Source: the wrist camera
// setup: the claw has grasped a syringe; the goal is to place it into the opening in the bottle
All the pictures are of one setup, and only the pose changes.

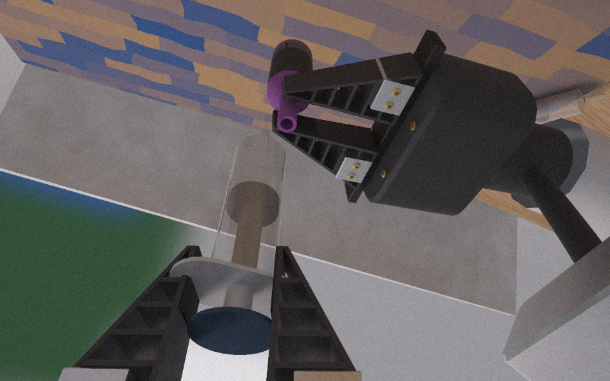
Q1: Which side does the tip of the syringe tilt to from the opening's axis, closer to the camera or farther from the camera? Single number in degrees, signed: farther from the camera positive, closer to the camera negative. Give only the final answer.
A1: 0
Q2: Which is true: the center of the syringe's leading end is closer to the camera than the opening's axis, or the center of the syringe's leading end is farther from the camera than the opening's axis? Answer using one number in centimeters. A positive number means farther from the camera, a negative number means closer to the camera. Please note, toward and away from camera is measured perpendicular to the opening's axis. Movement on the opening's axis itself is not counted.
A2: 0.49

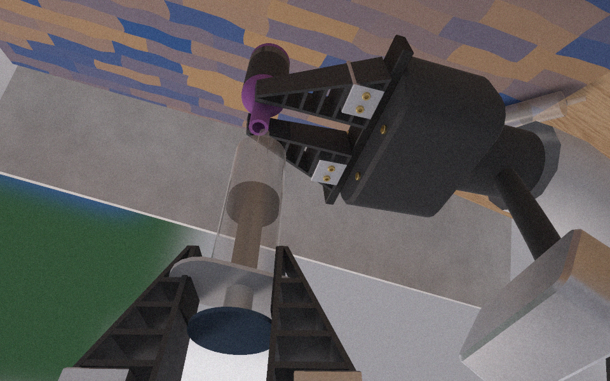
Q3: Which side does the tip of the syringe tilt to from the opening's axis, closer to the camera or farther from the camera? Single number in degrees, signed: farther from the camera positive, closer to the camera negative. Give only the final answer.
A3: 0

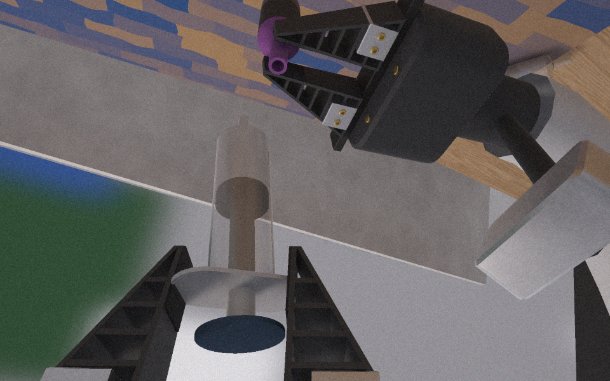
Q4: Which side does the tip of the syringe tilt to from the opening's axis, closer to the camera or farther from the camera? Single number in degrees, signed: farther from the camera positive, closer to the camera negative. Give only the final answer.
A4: -3
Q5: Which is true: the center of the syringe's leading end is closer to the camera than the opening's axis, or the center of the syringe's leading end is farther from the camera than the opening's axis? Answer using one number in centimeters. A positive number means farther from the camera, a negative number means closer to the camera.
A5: 1.19

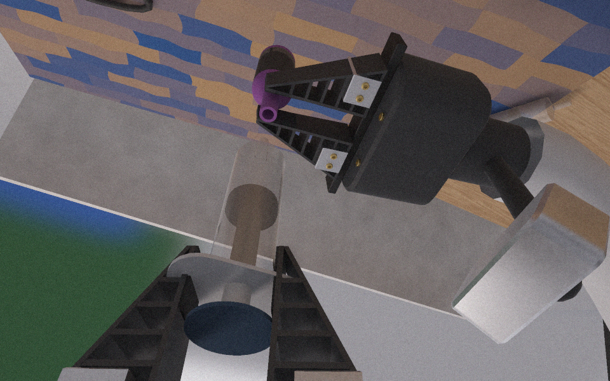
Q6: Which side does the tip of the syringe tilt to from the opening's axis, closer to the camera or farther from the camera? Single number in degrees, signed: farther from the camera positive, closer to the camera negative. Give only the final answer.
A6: 0
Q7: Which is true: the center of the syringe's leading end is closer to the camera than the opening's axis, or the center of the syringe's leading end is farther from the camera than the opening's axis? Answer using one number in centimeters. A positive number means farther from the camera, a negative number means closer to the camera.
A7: -0.01

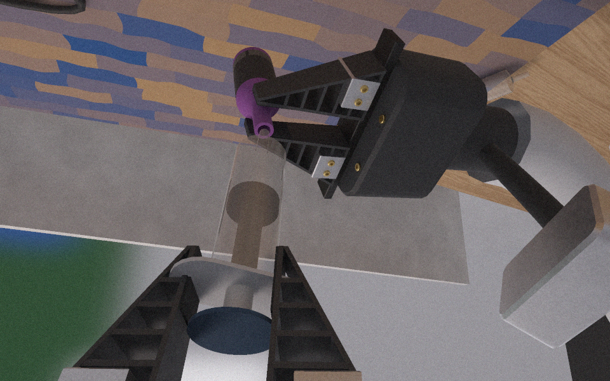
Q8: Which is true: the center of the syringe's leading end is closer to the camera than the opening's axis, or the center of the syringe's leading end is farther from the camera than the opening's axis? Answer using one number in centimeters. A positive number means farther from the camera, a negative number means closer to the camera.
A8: -0.14

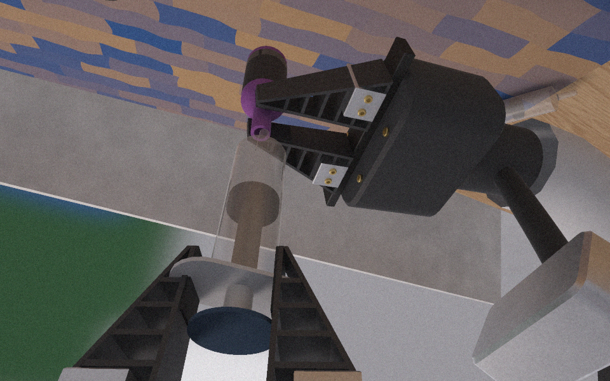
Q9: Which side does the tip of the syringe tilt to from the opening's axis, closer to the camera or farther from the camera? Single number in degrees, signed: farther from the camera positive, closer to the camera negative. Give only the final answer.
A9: 0
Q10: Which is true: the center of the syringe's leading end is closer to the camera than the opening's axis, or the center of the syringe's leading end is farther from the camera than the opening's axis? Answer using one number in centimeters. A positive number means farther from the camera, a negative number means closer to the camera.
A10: -0.09

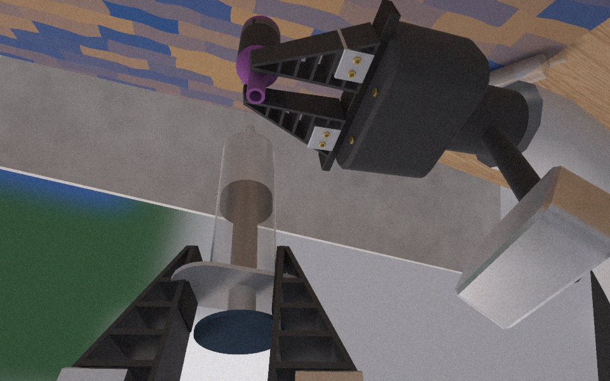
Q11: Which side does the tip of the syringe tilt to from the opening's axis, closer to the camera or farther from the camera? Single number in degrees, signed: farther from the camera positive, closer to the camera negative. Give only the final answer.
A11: 0
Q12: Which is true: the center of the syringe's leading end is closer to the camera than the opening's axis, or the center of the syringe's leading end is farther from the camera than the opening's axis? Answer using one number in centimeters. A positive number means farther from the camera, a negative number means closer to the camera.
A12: 0.40

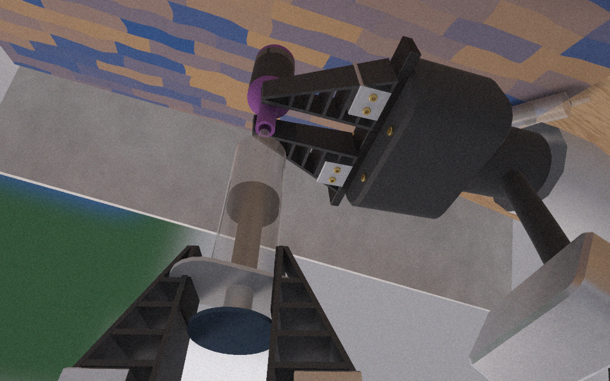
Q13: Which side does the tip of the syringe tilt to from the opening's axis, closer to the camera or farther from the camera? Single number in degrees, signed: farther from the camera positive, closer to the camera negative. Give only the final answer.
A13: 0
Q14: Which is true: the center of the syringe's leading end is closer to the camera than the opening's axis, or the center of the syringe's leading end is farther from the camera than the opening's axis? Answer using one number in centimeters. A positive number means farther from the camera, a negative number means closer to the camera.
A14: 0.00
